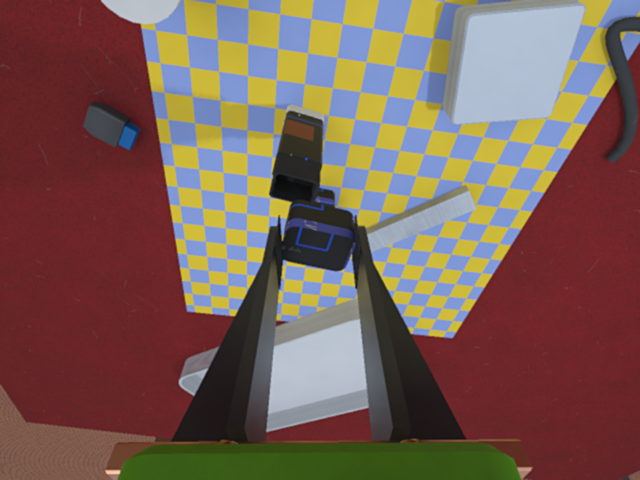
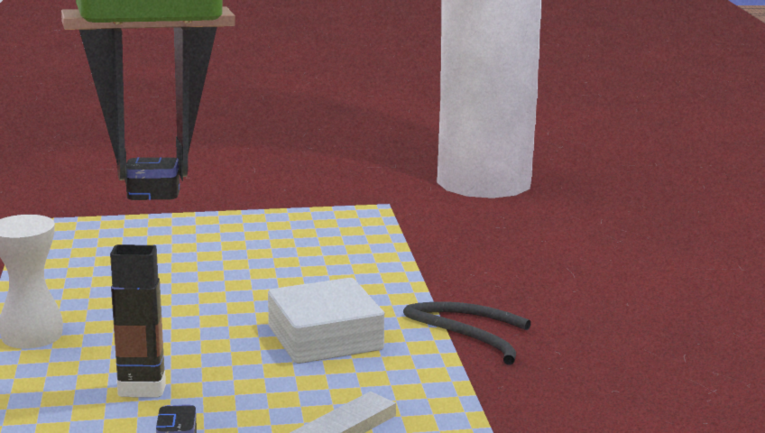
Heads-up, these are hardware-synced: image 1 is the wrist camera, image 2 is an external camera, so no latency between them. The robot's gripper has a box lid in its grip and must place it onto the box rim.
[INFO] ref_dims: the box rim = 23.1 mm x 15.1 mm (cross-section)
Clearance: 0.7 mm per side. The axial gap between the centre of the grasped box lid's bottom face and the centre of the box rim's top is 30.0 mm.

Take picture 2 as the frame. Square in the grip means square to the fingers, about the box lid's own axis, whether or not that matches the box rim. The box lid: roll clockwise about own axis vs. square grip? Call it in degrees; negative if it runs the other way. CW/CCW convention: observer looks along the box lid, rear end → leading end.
14
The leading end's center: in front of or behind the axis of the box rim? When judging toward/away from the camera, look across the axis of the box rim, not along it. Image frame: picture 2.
behind
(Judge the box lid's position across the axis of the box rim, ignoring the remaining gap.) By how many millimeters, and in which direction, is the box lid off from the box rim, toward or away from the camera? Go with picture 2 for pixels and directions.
4 mm away from the camera
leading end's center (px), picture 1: [318, 222]
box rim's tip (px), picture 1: [294, 189]
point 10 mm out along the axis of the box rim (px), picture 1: [292, 201]
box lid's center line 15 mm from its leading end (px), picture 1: [317, 246]
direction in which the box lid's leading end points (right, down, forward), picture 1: [0.04, -0.66, 0.75]
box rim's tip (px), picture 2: [133, 250]
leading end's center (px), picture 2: [153, 193]
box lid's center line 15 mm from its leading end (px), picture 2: [151, 167]
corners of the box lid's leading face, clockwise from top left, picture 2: [131, 187], [180, 187], [176, 199], [125, 200]
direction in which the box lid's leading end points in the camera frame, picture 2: [0.00, 0.93, 0.37]
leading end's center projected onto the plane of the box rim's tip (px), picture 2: [156, 245]
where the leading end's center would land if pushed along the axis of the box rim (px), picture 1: [320, 184]
